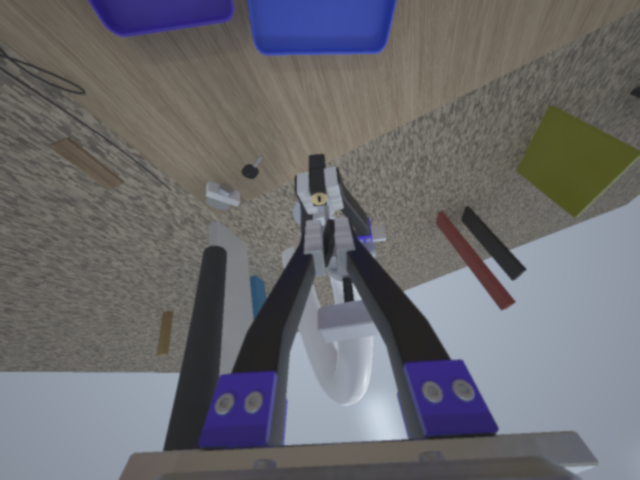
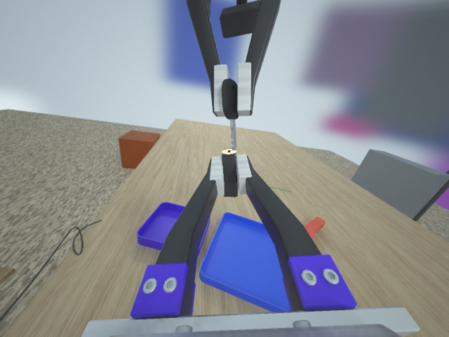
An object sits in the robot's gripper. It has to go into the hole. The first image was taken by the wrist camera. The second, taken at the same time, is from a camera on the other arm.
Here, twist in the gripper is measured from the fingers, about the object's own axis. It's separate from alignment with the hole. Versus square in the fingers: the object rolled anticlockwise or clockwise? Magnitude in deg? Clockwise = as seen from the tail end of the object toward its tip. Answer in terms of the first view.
Unclear from this view: somewhere between 49 deg clockwise and 11 deg clockwise. I'd look again from closer, or from another side.

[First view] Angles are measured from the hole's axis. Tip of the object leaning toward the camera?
No

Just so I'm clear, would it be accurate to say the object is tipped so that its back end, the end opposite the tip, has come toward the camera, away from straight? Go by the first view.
Yes

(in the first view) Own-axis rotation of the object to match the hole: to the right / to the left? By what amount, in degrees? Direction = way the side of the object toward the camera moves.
Can't tell exactly from this view: somewhere between 39 deg left and 1 deg left. A closer look or another angle would help.

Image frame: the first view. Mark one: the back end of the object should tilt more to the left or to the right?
right

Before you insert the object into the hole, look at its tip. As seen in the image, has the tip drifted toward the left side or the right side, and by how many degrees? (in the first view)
The right side, 2 degrees

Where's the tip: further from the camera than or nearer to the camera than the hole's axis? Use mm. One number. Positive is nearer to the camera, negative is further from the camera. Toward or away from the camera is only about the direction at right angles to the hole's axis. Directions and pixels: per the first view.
-5.2

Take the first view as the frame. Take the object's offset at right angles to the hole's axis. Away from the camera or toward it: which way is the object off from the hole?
away
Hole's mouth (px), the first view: [319, 199]
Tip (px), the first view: [326, 206]
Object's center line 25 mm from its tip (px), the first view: [326, 228]
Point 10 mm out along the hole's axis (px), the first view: [319, 209]
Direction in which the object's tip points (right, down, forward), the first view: [0.00, -0.71, 0.70]
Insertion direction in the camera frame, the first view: [-0.04, -0.83, 0.56]
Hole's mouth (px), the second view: [229, 151]
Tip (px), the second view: [233, 150]
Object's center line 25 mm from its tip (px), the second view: [232, 118]
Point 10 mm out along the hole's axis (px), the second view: [228, 140]
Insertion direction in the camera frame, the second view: [0.06, 0.90, 0.44]
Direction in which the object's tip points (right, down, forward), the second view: [0.06, 0.96, 0.26]
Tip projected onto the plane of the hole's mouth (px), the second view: [234, 153]
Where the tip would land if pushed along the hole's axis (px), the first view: [326, 203]

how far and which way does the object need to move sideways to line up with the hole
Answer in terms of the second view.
4.2 mm left
